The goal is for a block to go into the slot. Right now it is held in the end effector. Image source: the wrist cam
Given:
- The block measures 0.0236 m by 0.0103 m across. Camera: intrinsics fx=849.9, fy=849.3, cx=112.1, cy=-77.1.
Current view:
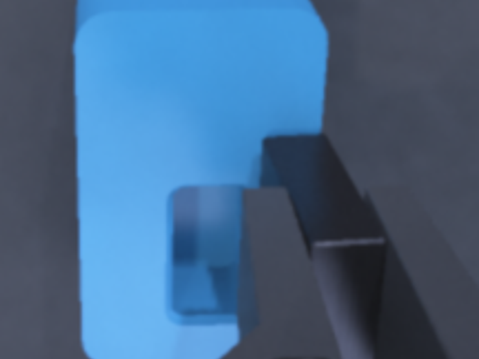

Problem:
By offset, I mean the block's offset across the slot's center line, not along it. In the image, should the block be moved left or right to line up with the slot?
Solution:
Left
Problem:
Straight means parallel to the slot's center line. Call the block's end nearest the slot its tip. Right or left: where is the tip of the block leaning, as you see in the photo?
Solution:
left
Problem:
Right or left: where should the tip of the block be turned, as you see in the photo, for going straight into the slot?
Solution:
right
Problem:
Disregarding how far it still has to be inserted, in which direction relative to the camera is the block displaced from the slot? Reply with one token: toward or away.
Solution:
toward
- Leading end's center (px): (290, 198)
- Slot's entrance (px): (211, 257)
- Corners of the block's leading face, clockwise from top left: (261, 135), (327, 131), (317, 257), (255, 261)
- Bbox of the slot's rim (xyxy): [171, 189, 252, 320]
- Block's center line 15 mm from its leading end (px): (319, 264)
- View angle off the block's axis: 39°
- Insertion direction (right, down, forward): [-0.02, -0.32, 0.95]
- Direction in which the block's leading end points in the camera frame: [-0.08, -0.31, 0.95]
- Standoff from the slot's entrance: 1.9 mm
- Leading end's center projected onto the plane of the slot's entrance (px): (287, 190)
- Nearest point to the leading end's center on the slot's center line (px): (212, 265)
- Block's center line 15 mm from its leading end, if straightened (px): (312, 264)
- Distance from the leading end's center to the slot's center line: 17.4 mm
